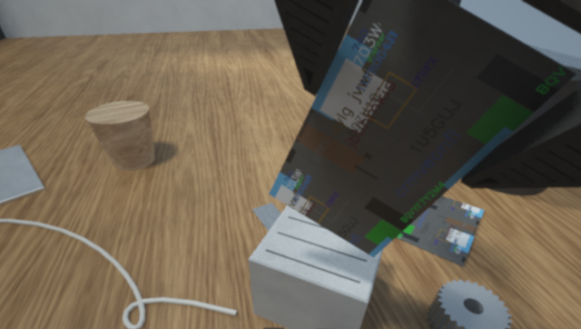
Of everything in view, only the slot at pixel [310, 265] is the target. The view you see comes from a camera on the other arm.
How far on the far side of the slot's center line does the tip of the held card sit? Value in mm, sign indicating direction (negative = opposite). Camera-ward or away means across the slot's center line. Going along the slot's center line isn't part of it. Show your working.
Lower end at (320, 225), slot at (310, 265)
Gap along the axis ≈ 37.2 mm
Pushed straight in, it lands at (314, 278)
Its miss has a component of 12.3 px to the near side
Scale that way ≈ 1.46 px/mm
Offset = 12.3 / 1.46 = 8.4 mm
=> -8.4

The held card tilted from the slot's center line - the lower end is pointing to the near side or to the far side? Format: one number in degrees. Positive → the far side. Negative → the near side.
6

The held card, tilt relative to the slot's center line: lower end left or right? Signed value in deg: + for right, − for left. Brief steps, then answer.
Lower end at (320, 225)
50 mm back along its center line: (388, 135)
If it were straight, that would be at (334, 115)
The difference has a component of 56.0 px right
At about 3.08 px/mm, that's 56.0 / 3.08 = 18.2 mm
Its rear end leans asin(18.2 / 50) = 21° that way, so its lower end points left
=> -21

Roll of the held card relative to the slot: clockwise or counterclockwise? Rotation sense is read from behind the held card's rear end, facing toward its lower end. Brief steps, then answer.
Across its lower end, its midline runs from (271, 195) to (370, 255)
Matched to the slot, that would run from (272, 194) to (370, 257)
So it's rolled about 2° counterclockwise
=> Counterclockwise
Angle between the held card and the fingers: 24°
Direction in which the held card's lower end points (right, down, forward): [-0.34, 0.61, 0.72]
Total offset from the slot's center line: 9.0 mm
